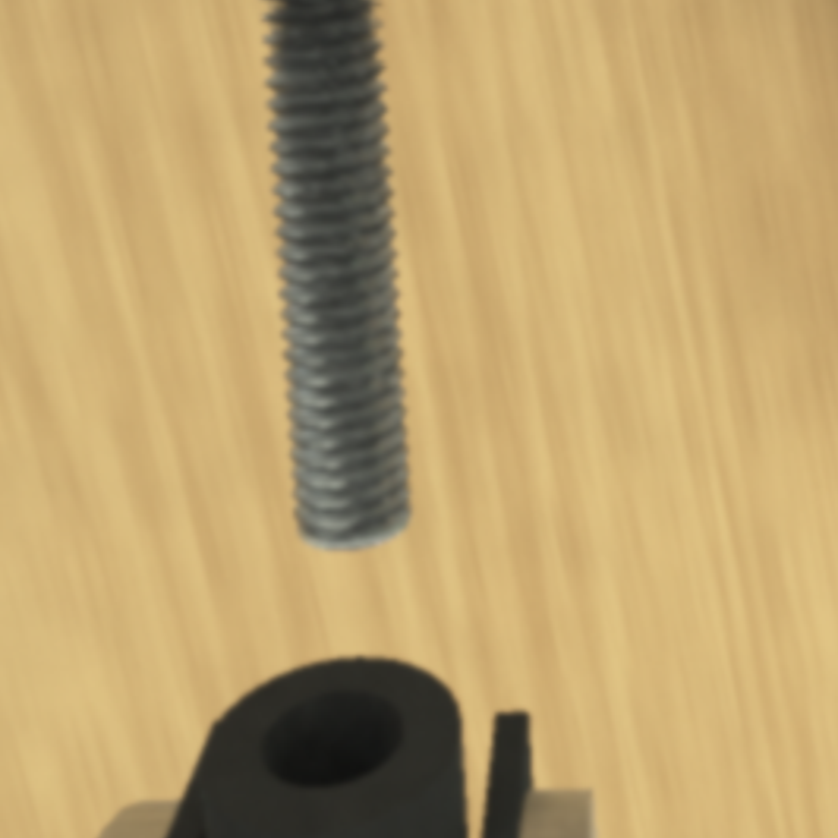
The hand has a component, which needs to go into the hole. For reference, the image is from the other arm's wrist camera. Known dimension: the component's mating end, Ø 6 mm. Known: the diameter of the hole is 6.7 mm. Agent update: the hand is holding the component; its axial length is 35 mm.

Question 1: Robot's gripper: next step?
Swing the component's back end 2.7° closer to the camera, pivoting on its tip. Shift the component 1.8 mm left and 5.6 mm closer to the camera. Then guide it straight in.
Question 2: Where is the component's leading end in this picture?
(354, 525)
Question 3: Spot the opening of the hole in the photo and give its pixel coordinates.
(333, 736)
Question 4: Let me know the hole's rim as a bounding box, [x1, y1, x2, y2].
[261, 690, 404, 787]
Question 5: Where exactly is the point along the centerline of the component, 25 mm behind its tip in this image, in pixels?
(323, 34)
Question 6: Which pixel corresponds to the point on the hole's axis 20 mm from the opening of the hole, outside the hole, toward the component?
(300, 339)
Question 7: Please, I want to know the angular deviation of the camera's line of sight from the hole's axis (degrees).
53.0°
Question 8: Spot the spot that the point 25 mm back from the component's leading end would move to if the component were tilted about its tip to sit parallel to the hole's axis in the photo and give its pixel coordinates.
(317, 37)
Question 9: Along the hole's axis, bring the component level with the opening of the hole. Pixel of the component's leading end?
(364, 658)
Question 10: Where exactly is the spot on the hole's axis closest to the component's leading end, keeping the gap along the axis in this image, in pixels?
(321, 591)
